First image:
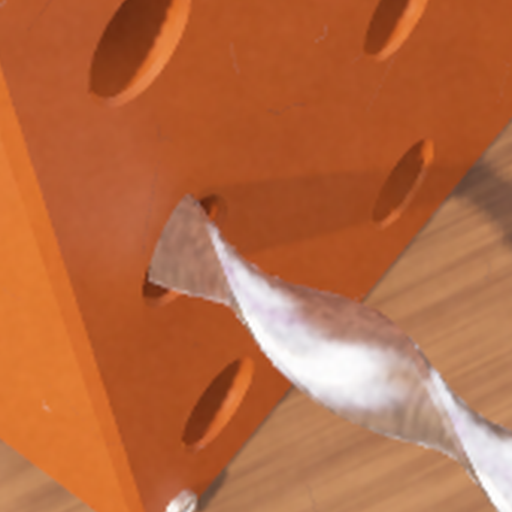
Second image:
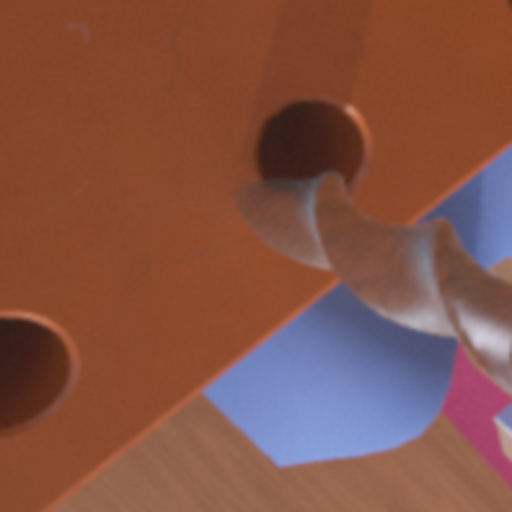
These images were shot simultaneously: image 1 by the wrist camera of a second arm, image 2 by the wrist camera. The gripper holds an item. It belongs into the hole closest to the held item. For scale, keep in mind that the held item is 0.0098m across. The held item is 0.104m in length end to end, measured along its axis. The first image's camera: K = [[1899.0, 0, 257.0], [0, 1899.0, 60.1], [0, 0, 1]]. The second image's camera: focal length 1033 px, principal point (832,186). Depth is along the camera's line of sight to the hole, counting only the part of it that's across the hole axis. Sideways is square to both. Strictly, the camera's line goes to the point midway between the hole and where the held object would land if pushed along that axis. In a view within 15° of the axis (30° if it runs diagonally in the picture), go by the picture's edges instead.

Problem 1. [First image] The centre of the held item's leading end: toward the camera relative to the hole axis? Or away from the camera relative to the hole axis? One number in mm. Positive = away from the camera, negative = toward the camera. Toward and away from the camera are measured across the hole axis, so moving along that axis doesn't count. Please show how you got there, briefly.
The first image: leading end at (170,238), hole at (185,251)
The second image: leading end at (281,198), hole at (315,151)
Let g be the gap along the axis, d the offset away from the first image's camera, and s the offset downward in the first image
s ≈ -0.2 mm
In the first image it looks -1.8 mm out along the axis: 0.93 g + 0.38 d = -1.8
In the second image it looks 6.0 mm across the axis (down is positive): -0.99 d + 0.16 s = 6.0
Solving: g = 0.6 mm, d = -6.1 mm
Answer: -6.1
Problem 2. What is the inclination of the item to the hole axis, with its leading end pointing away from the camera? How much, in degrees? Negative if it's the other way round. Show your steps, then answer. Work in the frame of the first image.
Leading end at (170,238)
30 mm back along its center line: (438,417)
If it were straight, that would be at (437,417)
The difference has a component of 0.1 px away from the camera
At about 2.72 px/mm, that's 0.1 / 2.72 = 0.0 mm
Its rear end leans asin(0.0 / 30) = 0° that way
Answer: 0
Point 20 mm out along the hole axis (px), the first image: (354,364)
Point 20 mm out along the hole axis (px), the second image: (392,182)
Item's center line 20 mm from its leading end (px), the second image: (356,236)
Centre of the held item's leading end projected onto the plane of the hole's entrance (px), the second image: (280,197)
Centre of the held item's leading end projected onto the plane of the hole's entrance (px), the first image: (165,235)
